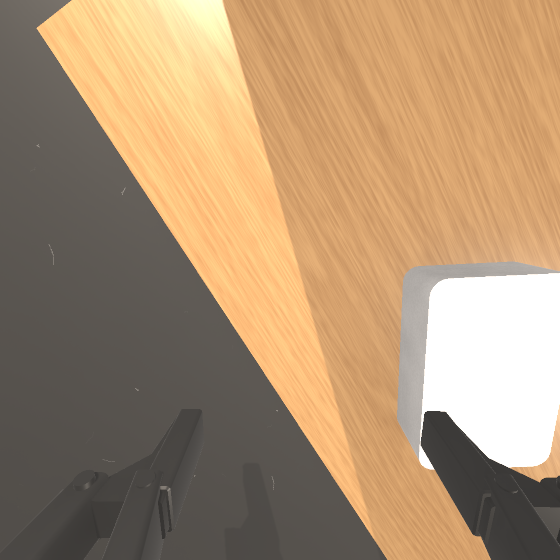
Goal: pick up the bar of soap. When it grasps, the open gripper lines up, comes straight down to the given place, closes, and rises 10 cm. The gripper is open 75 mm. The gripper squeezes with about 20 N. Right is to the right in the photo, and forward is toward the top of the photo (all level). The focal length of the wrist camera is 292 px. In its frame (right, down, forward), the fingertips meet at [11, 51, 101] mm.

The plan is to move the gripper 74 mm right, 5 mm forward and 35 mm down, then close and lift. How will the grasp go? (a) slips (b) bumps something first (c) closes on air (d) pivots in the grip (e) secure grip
e

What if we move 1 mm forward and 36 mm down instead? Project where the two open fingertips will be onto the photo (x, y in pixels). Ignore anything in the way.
[224, 370] and [386, 371]

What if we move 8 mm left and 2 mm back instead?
[181, 430] and [399, 432]

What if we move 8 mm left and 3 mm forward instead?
[179, 418] and [398, 420]

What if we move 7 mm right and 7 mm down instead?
[227, 412] and [431, 414]

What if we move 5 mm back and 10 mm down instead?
[211, 419] and [408, 420]

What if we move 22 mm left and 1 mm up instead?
[139, 428] and [359, 430]
